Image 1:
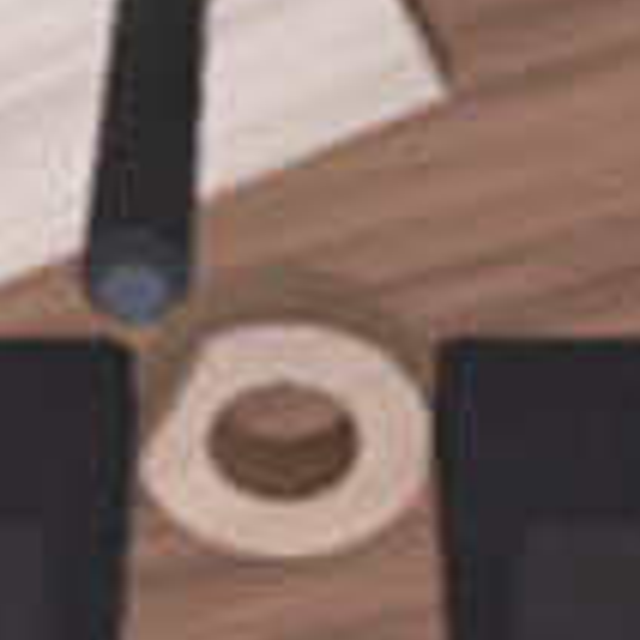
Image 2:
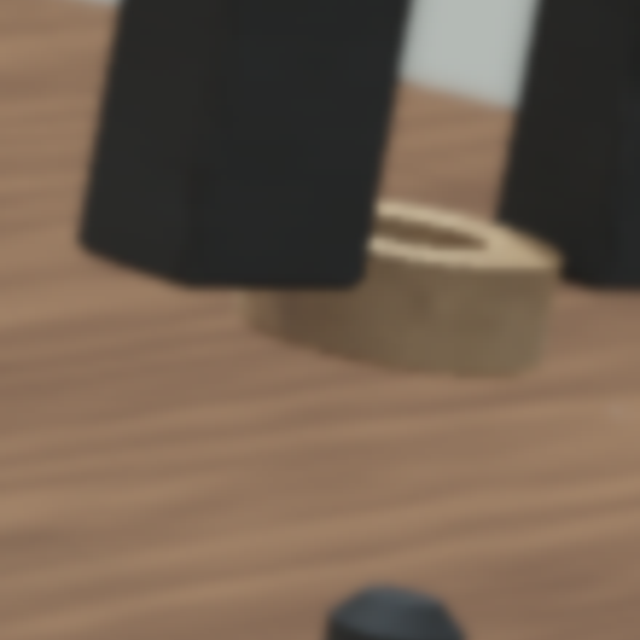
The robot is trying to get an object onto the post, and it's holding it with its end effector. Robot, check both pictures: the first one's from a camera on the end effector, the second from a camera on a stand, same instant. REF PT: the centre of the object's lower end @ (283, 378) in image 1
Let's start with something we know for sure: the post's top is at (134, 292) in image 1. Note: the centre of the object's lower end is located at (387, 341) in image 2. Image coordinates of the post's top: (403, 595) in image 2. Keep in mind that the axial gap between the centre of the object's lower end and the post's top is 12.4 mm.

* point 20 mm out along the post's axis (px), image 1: (109, 551)
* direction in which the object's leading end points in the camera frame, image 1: [0.00, -0.50, 0.87]
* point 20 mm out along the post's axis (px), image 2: (485, 149)
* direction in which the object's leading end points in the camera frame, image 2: [-0.16, 0.96, 0.22]
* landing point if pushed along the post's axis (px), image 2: (335, 622)
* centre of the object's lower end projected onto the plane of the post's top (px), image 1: (283, 229)
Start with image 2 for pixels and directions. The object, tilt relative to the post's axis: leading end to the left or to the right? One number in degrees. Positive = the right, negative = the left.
0
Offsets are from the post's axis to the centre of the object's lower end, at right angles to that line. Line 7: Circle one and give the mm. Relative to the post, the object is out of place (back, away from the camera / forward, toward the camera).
Forward, toward the camera, 8.4 mm
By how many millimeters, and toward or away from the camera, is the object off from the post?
8.4 mm toward the camera.
